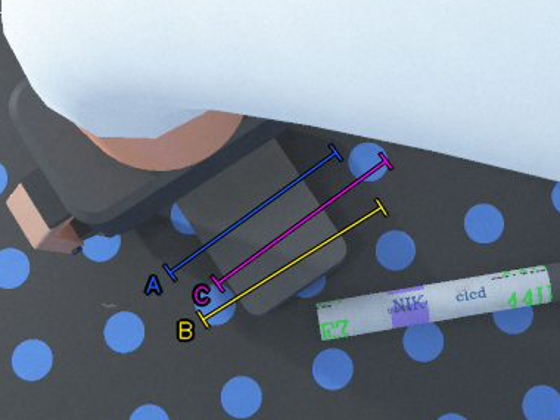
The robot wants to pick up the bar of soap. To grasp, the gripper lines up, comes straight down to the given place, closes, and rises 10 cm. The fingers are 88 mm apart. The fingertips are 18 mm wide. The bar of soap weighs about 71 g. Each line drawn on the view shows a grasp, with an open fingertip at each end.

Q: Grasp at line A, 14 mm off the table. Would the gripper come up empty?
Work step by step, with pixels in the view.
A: Open fingertips: (169, 272) and (335, 152)
Way in: clear.
The fingers overlap it by 9 mm from their tips.
Width at the pads: 50 mm
Once gripped, the pads press on it head-on.
Weight: about 71 g
Center of mass: (253, 213), 0 mm horizontally from the middle of where it's gripped
The pads can hold that.
Answer: No
